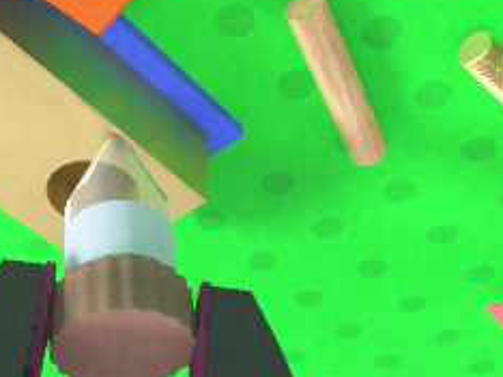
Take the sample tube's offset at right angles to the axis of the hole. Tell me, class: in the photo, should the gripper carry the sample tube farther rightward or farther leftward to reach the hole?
It should carry it farther leftward.
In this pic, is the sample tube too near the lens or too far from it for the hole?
Too near
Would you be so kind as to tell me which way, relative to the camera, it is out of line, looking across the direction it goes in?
Toward the camera
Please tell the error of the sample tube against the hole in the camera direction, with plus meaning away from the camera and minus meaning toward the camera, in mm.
-16 mm
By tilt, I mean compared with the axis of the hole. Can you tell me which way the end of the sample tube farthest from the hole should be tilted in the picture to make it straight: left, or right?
Left
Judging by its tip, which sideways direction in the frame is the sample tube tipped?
Left
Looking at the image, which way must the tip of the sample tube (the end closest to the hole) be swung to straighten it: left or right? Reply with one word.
right
